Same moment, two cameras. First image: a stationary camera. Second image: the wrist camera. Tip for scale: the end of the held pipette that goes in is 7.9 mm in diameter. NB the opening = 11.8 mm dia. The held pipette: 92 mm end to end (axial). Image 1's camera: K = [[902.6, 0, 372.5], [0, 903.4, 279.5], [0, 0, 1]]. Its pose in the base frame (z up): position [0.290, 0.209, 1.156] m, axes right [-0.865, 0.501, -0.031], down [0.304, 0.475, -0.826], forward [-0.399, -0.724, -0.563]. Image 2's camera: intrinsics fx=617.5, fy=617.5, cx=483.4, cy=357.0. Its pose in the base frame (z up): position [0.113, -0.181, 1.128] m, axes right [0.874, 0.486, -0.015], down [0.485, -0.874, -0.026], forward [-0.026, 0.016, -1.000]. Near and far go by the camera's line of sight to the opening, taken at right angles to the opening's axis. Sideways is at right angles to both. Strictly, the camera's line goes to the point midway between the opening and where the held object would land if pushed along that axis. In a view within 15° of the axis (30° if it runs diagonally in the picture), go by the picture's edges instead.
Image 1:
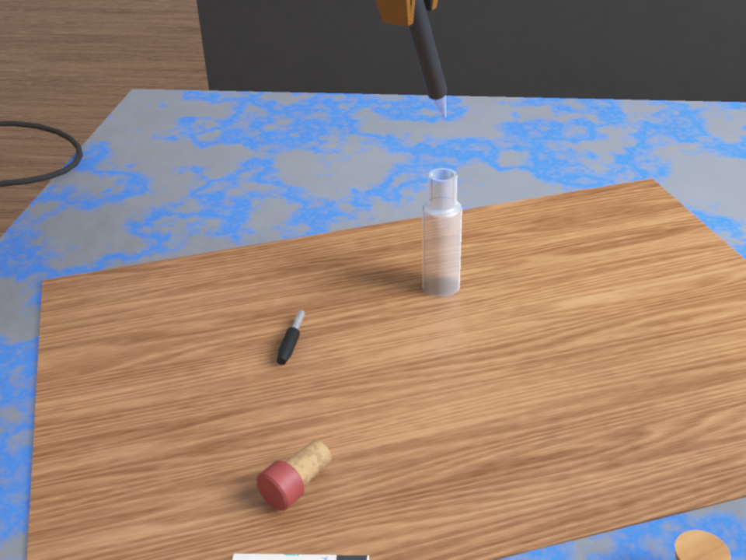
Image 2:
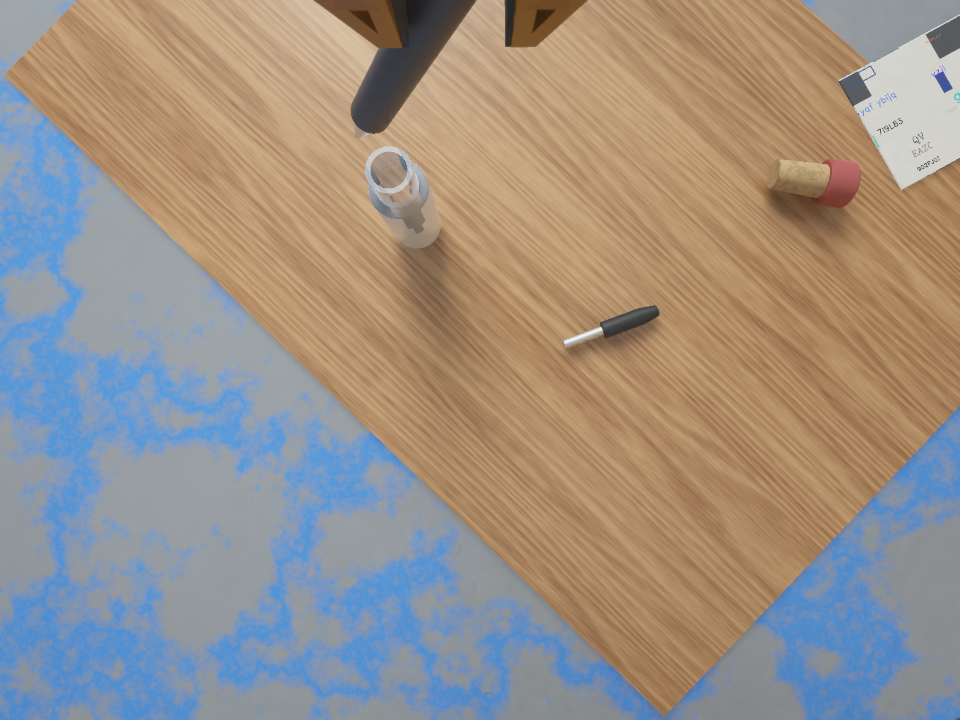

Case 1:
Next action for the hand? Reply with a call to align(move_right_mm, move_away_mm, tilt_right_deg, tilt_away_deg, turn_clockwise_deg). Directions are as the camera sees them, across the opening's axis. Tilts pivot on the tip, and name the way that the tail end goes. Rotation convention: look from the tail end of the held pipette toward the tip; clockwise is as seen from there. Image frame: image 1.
align(-0.5, -3.3, 12, 20, 0)
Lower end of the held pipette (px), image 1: [444, 117]
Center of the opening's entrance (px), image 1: [442, 174]
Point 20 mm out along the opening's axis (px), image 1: [443, 139]
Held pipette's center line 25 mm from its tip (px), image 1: [434, 80]
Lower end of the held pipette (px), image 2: [357, 135]
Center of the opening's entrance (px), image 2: [388, 169]
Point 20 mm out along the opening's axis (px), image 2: [376, 146]
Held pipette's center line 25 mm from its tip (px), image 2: [378, 100]
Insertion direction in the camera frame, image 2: [0.02, 0.03, 1.00]
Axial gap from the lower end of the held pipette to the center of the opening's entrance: 30.9 mm
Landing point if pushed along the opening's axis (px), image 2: [378, 173]
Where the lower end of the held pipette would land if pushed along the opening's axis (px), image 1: [443, 171]
